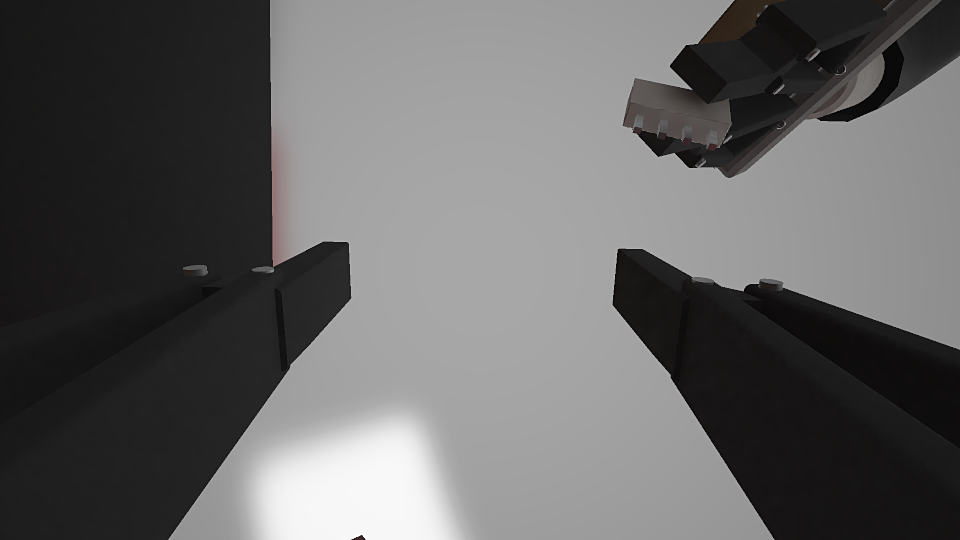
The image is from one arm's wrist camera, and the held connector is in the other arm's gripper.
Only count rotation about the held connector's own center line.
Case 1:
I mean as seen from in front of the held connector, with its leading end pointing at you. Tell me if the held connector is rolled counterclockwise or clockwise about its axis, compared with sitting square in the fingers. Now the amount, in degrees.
20° counterclockwise
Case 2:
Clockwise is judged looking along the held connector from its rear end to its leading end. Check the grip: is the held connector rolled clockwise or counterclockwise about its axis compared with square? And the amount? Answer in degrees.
20° clockwise
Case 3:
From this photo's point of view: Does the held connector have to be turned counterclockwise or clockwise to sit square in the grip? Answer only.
clockwise
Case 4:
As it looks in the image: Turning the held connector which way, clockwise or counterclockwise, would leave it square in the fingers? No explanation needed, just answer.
clockwise
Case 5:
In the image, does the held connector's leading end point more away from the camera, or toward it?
toward
